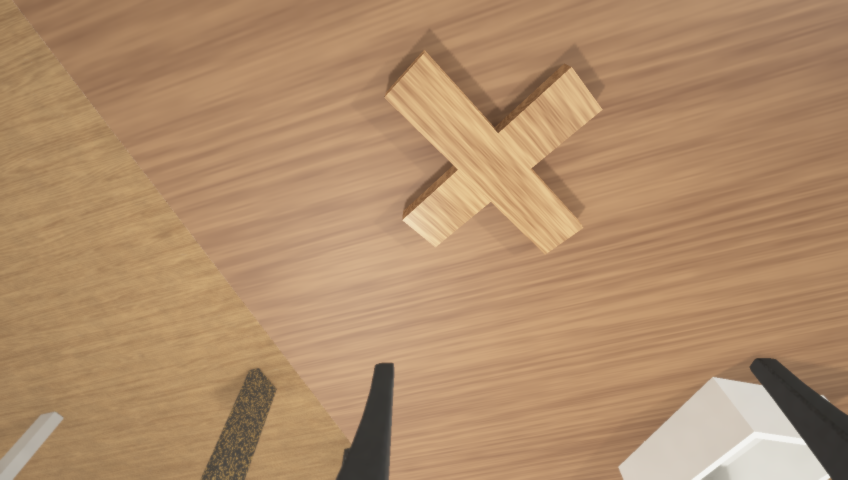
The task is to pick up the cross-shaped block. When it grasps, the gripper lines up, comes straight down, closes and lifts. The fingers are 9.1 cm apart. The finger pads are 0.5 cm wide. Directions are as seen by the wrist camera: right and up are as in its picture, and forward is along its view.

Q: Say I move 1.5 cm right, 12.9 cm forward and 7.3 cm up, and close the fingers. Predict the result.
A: It's held firmly, and lifts cleanly.

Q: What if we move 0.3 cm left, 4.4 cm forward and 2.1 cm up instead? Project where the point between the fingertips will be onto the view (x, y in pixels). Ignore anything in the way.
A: [519, 269]

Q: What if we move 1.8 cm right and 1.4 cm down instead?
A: [645, 421]

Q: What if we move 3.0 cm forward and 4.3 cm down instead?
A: [538, 465]

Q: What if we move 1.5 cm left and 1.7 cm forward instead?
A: [502, 346]

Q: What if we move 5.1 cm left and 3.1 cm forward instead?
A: [385, 334]

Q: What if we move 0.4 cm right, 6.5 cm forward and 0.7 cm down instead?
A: [522, 331]
